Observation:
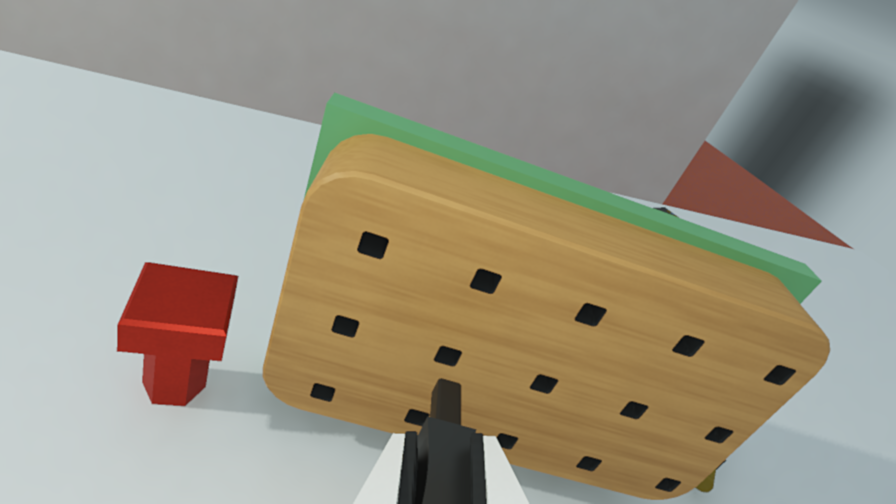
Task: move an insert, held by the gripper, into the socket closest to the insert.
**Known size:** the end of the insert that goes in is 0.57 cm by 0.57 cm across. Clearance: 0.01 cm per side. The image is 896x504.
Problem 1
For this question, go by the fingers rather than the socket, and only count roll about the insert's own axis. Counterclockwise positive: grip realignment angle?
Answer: +19°
